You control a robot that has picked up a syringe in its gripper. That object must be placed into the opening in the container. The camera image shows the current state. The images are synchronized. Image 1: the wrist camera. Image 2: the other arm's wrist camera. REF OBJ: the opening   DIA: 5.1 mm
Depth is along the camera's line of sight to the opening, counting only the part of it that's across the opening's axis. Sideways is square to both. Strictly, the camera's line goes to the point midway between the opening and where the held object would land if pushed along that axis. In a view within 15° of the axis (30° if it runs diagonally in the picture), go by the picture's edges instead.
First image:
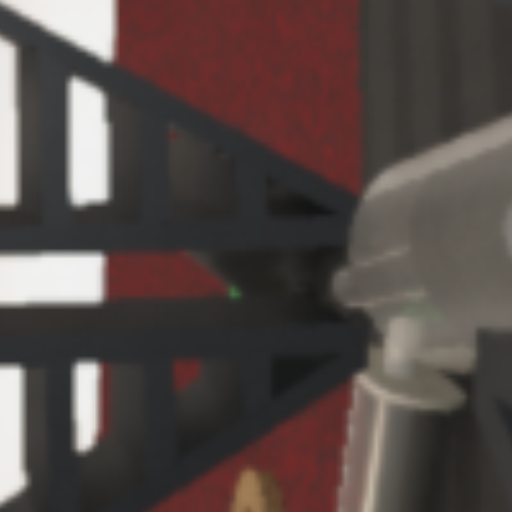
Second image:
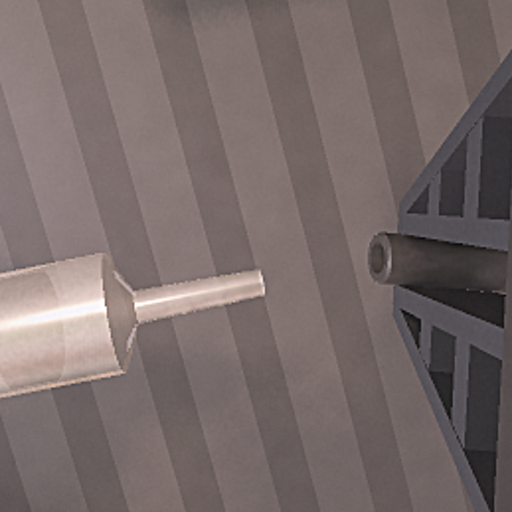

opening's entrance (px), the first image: (370, 288)
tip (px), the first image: (352, 287)
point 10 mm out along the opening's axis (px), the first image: (403, 307)
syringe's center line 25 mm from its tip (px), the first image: (477, 255)
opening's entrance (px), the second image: (377, 257)
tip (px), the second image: (261, 282)
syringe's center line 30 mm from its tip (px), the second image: (52, 323)
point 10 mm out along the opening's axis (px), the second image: (315, 253)
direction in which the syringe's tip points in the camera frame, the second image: [0.98, -0.20, -0.01]
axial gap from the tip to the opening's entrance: 20.1 mm
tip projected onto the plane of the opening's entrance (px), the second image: (400, 291)
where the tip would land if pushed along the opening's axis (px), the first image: (293, 252)

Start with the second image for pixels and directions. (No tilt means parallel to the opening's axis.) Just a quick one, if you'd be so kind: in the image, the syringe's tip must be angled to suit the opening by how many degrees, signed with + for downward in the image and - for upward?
+15°

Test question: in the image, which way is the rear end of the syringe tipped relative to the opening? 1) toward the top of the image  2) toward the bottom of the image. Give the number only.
2

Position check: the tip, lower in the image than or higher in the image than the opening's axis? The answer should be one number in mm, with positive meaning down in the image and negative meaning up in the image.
4.7

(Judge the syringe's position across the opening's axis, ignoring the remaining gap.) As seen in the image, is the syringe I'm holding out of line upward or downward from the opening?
downward

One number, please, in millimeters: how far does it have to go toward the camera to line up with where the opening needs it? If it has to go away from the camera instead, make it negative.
-7.5 mm

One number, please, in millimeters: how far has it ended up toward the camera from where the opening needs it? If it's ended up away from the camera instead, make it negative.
+7.5 mm

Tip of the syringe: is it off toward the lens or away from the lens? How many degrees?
Toward the lens, 7°

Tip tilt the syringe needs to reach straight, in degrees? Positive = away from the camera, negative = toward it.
+7°
